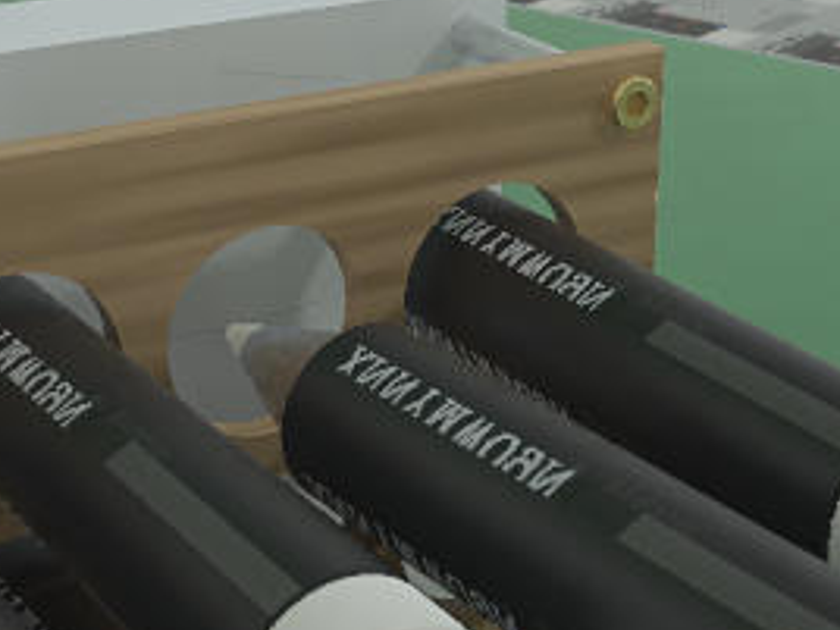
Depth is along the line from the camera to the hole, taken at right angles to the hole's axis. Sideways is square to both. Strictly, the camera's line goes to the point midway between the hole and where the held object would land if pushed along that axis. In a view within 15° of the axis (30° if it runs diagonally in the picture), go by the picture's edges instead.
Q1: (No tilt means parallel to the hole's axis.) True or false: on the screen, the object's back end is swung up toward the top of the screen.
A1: True

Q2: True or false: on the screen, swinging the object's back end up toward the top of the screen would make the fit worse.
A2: True

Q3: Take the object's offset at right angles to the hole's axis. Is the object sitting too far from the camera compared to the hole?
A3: No

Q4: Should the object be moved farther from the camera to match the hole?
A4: Yes

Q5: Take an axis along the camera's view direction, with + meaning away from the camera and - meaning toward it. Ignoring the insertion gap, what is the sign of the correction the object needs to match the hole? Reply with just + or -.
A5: +

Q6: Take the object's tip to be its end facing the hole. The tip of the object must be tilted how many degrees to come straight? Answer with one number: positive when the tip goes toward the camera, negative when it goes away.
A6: -2.9°
